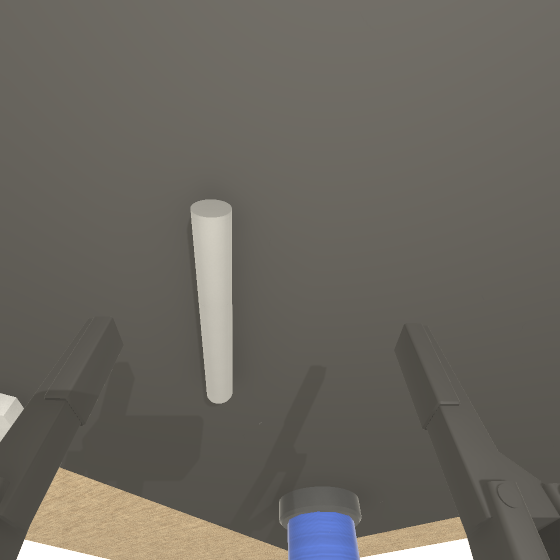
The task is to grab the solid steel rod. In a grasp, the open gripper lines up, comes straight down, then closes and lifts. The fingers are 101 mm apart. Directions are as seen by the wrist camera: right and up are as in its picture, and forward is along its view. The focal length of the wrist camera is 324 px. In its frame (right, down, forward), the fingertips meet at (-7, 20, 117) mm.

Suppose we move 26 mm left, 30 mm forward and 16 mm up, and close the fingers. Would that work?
No
